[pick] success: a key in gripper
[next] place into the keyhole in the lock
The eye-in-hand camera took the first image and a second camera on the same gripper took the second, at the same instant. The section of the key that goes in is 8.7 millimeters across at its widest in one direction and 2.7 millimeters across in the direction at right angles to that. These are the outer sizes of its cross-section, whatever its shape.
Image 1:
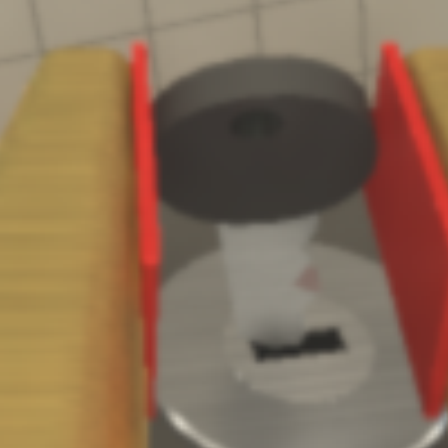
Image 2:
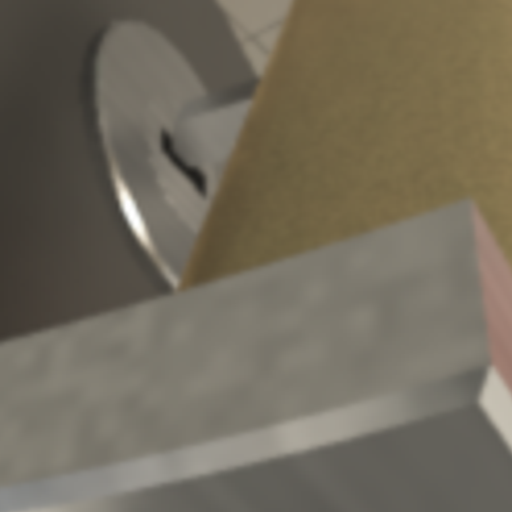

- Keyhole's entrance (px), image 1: (297, 344)
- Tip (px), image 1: (283, 332)
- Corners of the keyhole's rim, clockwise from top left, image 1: (247, 338), (337, 327), (348, 351), (256, 363)
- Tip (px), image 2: (184, 147)
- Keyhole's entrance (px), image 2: (183, 164)
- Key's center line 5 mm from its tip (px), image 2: (221, 136)
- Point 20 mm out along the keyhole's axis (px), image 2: (366, 94)
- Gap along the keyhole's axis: 0.8 mm
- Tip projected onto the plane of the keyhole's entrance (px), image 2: (177, 150)
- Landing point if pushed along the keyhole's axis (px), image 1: (283, 338)

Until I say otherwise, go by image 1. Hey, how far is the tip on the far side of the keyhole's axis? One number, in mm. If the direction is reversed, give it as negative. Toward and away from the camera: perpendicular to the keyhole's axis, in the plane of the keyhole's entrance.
0.5

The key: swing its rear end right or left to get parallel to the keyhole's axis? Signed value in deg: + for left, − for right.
-6

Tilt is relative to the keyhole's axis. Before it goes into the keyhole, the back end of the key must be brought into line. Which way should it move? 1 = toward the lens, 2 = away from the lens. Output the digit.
2

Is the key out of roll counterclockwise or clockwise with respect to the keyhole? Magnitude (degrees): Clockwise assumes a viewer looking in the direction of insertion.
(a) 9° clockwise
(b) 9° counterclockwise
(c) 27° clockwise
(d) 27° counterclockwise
a

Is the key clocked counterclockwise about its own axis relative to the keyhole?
No

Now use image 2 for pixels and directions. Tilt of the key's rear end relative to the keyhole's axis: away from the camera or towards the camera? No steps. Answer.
Towards

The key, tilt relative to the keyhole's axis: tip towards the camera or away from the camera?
Away

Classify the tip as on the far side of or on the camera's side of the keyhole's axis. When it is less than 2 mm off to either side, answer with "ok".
ok
